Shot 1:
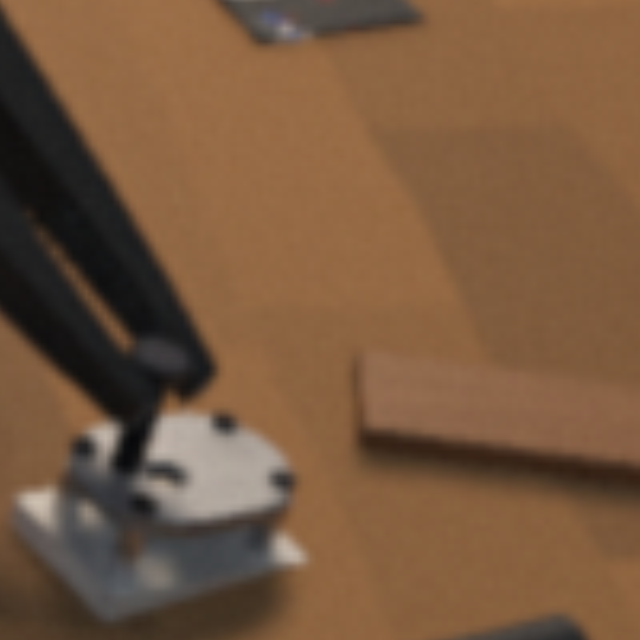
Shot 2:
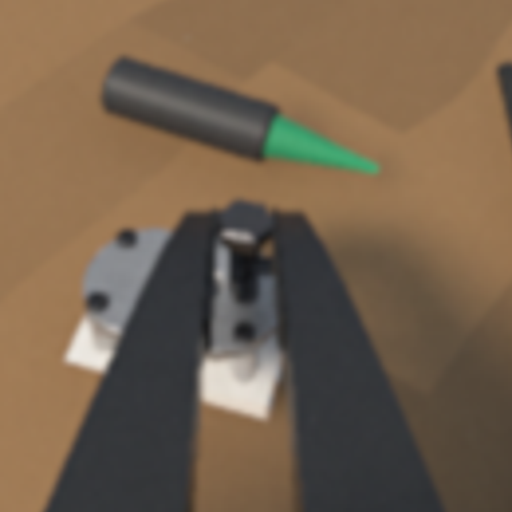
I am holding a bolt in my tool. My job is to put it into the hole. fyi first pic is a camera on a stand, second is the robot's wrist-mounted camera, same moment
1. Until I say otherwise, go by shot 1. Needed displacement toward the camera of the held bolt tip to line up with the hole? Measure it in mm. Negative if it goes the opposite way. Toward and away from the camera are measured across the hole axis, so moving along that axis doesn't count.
-4.7

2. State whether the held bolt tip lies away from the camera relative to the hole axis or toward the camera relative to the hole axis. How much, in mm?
Toward, 4.7 mm
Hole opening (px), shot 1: [167, 474]
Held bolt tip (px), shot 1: [124, 467]
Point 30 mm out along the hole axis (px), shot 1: [219, 316]
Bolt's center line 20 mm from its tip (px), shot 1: [158, 362]
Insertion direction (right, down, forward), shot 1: [-0.21, 0.73, 0.65]
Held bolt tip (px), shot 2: [244, 294]
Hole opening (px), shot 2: [206, 285]
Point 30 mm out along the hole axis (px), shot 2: [201, 174]
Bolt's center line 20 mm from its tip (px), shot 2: [244, 223]
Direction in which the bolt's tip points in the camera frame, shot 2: [0.00, 0.72, 0.69]
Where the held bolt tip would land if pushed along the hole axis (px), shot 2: [244, 299]
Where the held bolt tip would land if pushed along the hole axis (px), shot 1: [122, 475]

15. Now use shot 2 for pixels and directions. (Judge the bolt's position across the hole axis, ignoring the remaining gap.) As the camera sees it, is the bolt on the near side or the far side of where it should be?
the near side

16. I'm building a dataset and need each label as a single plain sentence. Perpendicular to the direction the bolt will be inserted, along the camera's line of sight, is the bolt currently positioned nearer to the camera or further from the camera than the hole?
It is positioned nearer to the camera.

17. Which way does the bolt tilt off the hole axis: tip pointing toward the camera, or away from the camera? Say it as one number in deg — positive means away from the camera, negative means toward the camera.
0
